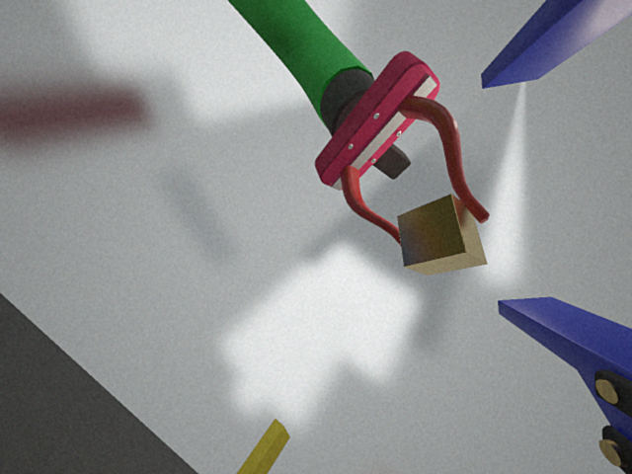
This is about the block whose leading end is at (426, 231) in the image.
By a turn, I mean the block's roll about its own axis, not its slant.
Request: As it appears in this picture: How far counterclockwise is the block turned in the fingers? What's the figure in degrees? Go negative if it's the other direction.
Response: -18

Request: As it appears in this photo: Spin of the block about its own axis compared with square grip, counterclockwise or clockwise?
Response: clockwise

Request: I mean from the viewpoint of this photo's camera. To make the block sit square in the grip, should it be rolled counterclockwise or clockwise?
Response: counterclockwise

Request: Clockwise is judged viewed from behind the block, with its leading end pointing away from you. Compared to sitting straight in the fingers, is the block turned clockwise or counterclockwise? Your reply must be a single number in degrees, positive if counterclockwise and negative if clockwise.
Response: 18
